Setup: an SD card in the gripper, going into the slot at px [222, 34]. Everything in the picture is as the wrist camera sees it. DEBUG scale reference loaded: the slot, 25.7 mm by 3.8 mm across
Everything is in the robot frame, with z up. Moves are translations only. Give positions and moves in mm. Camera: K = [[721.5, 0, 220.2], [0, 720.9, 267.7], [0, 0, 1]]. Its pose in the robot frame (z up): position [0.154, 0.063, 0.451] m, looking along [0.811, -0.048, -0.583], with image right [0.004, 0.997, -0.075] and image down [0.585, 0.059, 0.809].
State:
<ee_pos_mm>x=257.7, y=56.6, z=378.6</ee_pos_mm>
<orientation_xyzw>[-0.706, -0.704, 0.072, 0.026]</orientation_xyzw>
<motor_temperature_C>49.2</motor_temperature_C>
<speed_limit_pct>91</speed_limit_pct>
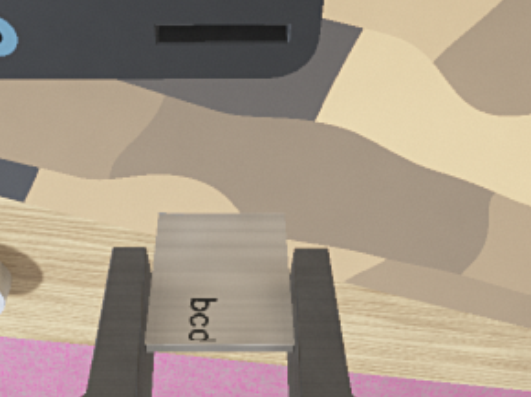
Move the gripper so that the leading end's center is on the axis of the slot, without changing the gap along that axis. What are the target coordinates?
x=239.5, y=57.0, z=378.6

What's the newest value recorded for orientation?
[-0.706, -0.704, 0.072, 0.026]

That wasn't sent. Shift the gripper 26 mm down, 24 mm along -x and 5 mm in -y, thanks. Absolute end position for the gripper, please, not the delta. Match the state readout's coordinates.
x=233.7, y=51.6, z=352.6
